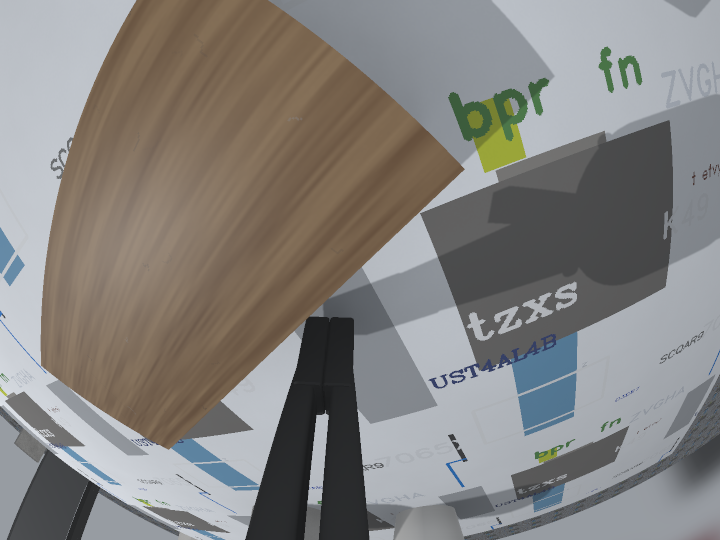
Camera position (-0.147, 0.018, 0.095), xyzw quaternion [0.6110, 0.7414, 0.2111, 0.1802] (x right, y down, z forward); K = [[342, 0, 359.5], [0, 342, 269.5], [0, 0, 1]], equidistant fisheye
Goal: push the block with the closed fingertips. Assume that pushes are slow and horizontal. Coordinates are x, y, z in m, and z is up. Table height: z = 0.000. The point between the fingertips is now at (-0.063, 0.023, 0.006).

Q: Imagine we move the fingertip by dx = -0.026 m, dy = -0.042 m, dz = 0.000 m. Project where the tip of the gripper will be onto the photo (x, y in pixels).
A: (213, 253)

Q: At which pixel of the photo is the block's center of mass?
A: (174, 266)

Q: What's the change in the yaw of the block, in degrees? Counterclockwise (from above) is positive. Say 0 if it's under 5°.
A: 0

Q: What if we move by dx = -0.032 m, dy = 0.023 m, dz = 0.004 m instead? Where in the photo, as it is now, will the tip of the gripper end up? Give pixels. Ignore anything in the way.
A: (421, 276)

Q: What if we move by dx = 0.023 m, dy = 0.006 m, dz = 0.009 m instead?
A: (336, 394)

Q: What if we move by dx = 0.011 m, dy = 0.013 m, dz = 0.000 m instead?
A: (360, 359)
